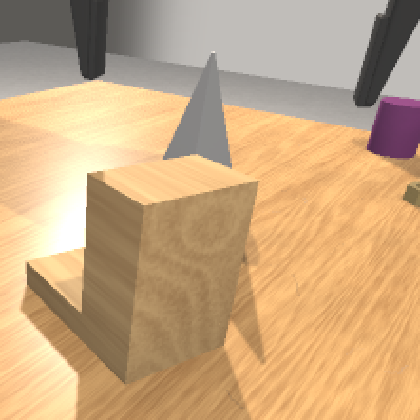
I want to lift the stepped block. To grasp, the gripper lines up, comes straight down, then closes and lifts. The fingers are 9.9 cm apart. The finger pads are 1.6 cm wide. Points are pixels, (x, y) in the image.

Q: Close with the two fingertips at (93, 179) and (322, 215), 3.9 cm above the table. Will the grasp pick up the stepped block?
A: No.
